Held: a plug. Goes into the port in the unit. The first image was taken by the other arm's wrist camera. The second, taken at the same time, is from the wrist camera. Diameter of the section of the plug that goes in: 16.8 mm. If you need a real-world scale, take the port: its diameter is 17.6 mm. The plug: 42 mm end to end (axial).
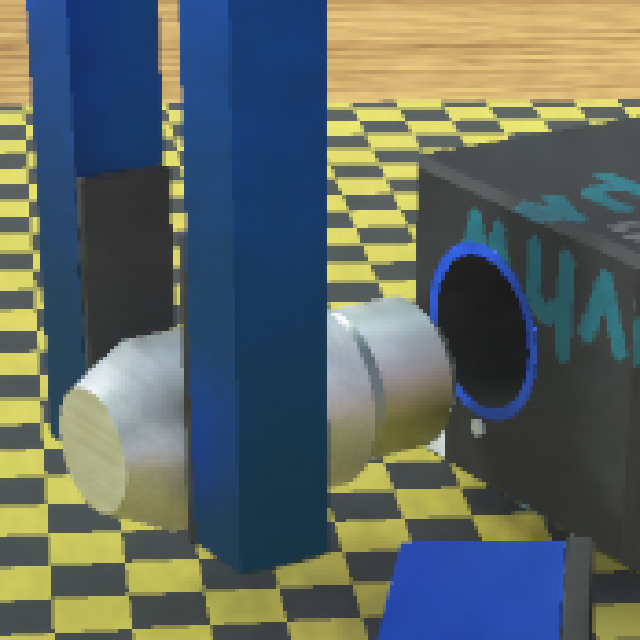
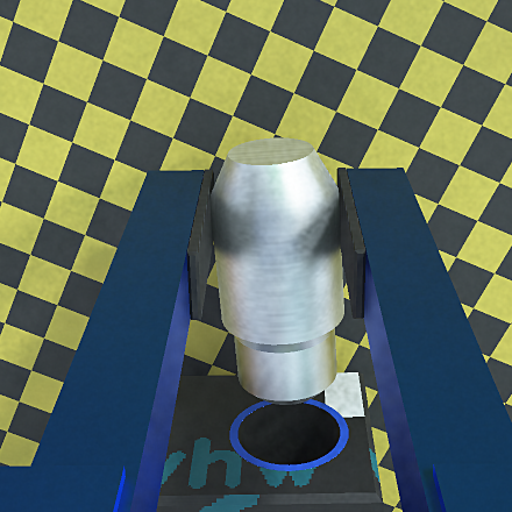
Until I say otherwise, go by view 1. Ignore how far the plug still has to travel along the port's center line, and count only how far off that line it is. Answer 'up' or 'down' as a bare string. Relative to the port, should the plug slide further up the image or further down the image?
up
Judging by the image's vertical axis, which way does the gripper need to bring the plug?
Up
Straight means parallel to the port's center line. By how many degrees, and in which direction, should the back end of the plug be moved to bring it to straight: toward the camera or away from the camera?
2°, away from the camera
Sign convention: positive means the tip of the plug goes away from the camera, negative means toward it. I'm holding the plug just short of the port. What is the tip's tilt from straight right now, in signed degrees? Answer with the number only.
2
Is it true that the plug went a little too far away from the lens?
Yes
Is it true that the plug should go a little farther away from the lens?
No
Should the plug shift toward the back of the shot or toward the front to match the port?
Toward the front
